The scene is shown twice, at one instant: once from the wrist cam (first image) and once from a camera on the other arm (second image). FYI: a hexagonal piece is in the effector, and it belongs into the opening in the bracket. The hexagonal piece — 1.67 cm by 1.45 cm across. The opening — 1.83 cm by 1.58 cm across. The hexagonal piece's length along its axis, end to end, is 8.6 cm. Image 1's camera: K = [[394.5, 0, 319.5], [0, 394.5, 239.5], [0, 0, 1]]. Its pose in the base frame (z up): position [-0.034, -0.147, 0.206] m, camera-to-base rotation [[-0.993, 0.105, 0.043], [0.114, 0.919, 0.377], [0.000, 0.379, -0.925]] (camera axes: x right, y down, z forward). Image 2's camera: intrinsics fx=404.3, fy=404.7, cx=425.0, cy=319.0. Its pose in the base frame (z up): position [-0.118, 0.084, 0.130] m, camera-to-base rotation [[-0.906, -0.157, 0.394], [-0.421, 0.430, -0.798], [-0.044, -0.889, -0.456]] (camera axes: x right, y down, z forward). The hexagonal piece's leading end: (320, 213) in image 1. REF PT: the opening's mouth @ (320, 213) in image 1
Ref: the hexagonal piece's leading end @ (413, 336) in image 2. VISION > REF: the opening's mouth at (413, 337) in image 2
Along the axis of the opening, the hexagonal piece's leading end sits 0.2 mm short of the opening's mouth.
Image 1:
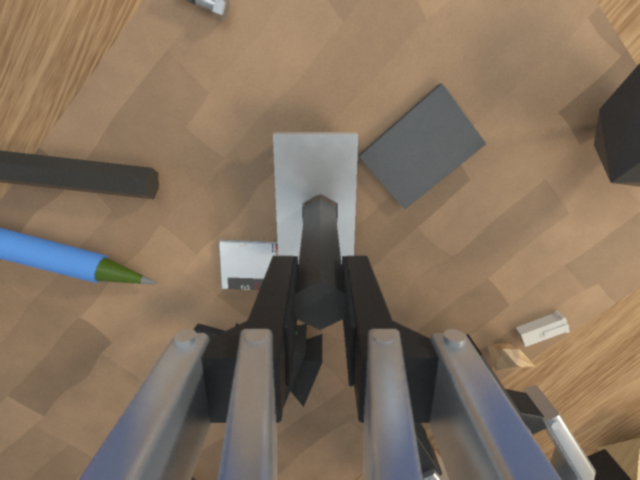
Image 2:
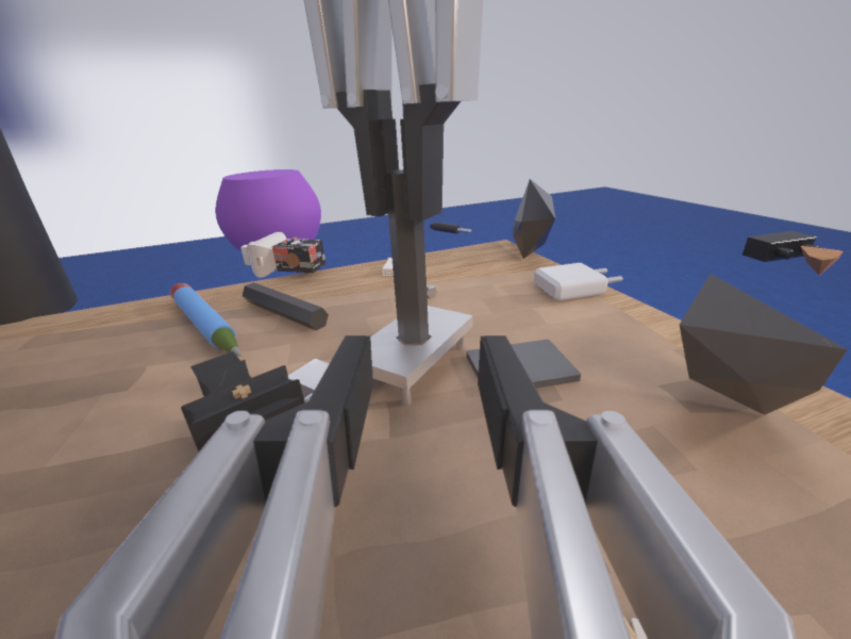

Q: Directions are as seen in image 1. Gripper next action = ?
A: It's lined up and straight, so push it straight in.
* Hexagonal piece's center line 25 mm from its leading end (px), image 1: (320, 231)
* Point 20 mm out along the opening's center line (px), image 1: (320, 227)
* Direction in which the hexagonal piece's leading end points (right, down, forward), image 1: [0.00, -0.38, 0.93]
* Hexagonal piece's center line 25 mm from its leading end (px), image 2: (410, 295)
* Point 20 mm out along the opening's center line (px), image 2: (411, 304)
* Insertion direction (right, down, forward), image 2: [0.04, 0.89, 0.46]
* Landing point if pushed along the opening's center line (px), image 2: (413, 337)
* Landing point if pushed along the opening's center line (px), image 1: (320, 213)
